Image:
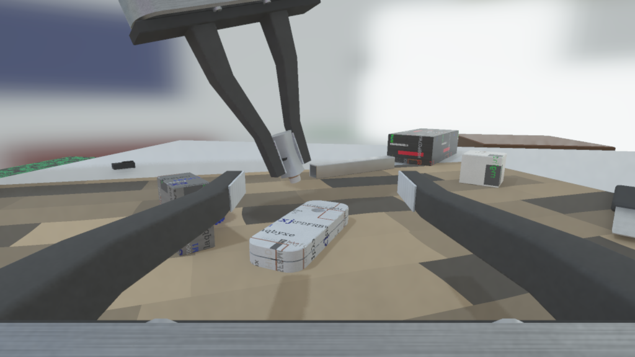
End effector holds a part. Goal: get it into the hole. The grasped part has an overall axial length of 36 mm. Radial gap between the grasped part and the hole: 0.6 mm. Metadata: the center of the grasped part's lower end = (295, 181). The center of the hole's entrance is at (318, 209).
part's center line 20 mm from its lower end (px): (286, 155)
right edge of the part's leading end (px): (301, 179)
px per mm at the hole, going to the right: 1.5
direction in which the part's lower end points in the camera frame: [0.31, 0.91, 0.27]
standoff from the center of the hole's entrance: 14 mm
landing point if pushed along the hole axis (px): (295, 200)
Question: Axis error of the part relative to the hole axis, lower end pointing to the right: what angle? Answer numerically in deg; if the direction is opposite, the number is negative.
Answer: 19
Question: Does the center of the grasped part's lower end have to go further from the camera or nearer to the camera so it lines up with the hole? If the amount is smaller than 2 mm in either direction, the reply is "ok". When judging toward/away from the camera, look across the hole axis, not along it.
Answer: nearer
